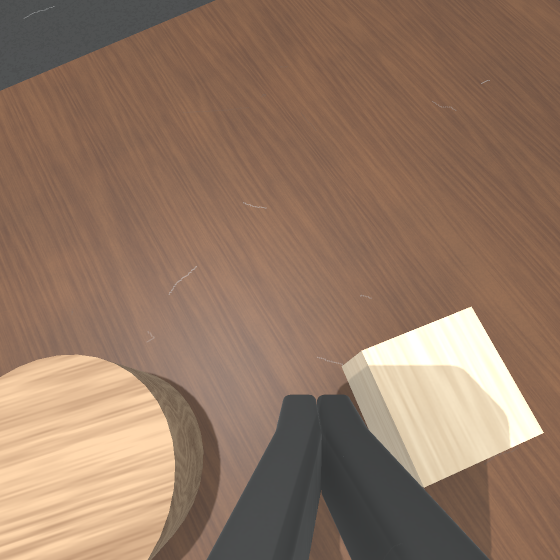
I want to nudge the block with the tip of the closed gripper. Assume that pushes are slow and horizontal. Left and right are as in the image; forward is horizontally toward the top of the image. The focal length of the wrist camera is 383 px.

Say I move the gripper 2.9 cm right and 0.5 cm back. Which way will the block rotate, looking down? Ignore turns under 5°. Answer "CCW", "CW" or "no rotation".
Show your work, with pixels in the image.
The push goes from (316, 428) to (419, 447).
In the image, it goes mostly right.
The center of mass is at (424, 393). Projected to the push's height, it's at (440, 391).
The push's line passes below the center of mass.
Pushing right, below the center of mass, turns it counterclockwise.
Answer: CCW

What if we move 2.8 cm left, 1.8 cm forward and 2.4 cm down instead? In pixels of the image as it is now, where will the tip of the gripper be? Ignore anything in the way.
(231, 371)

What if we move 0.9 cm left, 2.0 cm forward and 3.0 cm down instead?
(284, 370)

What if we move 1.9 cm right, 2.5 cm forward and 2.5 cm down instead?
(359, 354)

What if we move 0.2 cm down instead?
(315, 428)

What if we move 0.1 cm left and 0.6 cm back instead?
(313, 451)
